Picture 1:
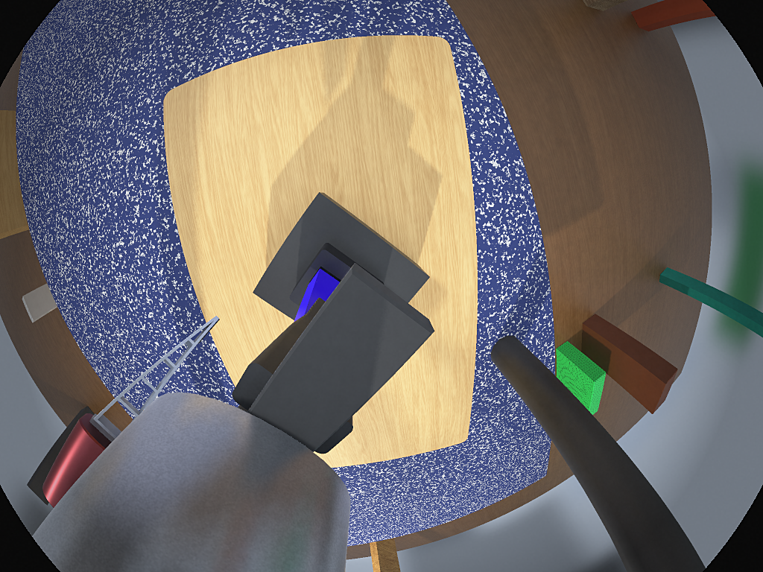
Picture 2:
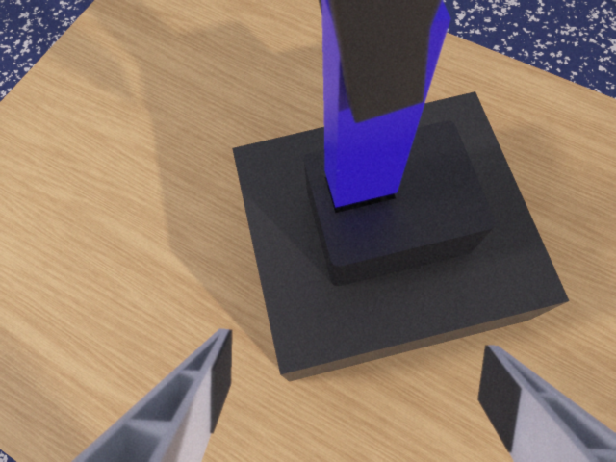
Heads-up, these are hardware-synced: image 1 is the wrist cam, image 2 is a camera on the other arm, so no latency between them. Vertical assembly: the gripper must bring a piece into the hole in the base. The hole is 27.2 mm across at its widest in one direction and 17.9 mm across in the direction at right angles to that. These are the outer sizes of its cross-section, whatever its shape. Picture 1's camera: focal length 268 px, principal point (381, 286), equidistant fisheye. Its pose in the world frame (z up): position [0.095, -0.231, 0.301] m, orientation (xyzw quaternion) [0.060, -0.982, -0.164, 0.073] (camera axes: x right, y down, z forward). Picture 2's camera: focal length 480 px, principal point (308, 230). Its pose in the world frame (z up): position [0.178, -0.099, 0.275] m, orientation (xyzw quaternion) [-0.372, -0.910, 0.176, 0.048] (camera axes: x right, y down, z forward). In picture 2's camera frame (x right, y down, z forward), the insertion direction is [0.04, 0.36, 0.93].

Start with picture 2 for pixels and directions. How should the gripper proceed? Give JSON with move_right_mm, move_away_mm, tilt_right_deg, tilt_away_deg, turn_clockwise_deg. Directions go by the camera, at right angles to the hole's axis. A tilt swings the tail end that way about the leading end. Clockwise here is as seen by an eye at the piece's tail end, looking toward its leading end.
{"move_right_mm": 0.1, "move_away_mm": 0.1, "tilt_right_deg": 0, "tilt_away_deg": 0, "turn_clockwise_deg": 0}

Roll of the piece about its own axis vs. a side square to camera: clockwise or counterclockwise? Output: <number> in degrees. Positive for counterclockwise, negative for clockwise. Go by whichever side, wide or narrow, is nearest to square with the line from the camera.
23
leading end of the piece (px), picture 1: (327, 285)
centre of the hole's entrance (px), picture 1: (327, 283)
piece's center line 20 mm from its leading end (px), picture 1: (325, 294)
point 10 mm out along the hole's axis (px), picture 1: (327, 287)
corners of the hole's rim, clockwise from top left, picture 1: (320, 266), (346, 284), (334, 300), (309, 282)
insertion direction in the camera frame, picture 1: [-0.12, -0.33, 0.94]
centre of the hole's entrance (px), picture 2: (359, 187)
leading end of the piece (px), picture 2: (360, 181)
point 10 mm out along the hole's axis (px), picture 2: (361, 177)
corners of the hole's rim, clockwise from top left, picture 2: (324, 177), (383, 163), (395, 198), (335, 213)
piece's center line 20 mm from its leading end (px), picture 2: (363, 158)
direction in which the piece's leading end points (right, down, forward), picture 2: [0.04, 0.35, 0.94]
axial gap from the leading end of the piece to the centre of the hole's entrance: 6.2 mm
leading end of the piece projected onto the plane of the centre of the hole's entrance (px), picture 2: (359, 188)
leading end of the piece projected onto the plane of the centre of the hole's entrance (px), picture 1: (327, 283)

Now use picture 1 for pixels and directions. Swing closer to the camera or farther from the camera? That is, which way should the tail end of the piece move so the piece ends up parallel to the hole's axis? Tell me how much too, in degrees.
0 degrees
